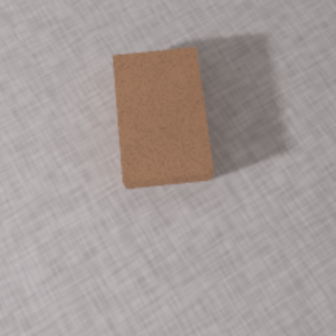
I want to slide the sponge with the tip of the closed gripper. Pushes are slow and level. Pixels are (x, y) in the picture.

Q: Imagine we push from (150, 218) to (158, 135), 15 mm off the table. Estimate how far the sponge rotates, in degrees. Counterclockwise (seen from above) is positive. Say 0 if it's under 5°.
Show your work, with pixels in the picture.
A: In the picture, it goes mostly up.
The center of mass is at (161, 118).
The push's line passes through the center of mass.
Pushing up, through the center of mass, slides it with almost no turn.
Answer: 0
